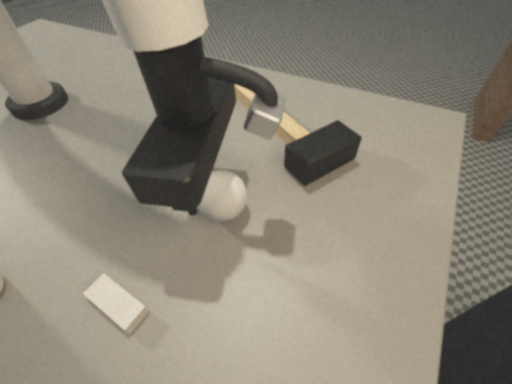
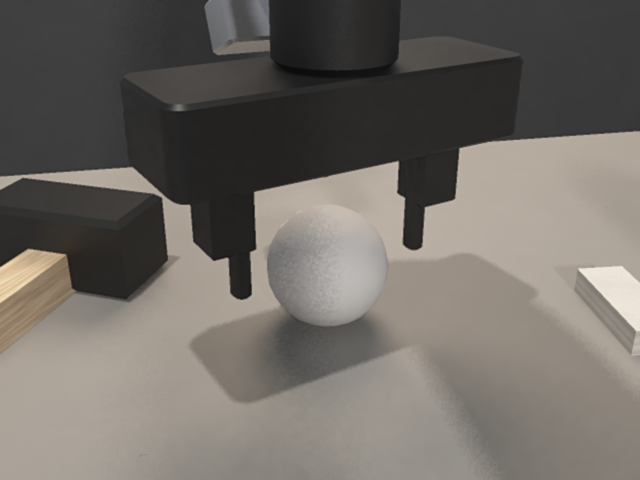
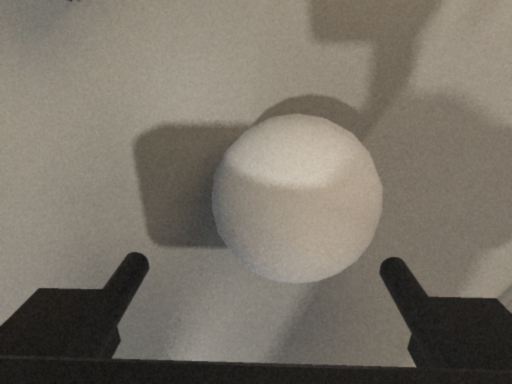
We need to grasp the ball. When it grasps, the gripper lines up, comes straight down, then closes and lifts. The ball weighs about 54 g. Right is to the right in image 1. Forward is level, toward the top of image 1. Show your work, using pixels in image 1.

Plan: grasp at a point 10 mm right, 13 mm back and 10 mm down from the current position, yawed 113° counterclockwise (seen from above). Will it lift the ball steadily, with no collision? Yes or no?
Open fingertips: (177, 203) and (248, 188)
Their height above the table: 28 mm
Way in: clear.
The fingers overlap it by 28 mm from their tips.
Width at the pads: 54 mm
Once gripped, the pads press on it about 5° from head-on.
Weight: about 54 g
Center of mass: (221, 195), 3 mm horizontally from the middle of where it's gripped
The pads can hold that.
Answer: Yes
